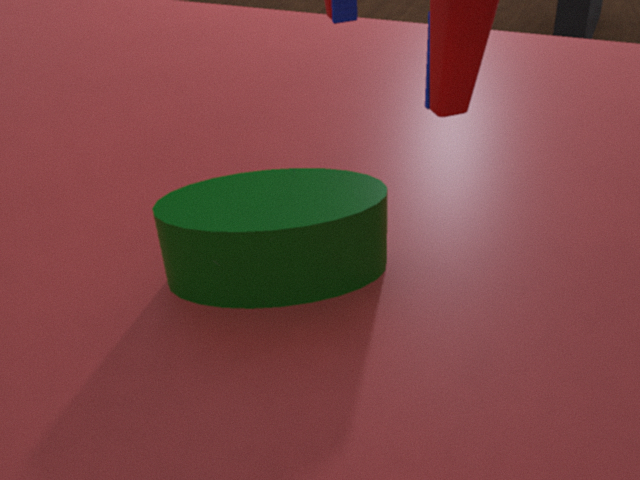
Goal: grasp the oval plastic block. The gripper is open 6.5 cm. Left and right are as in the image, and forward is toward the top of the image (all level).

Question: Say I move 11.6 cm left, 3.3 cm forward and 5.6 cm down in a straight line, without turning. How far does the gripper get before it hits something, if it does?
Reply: All the way
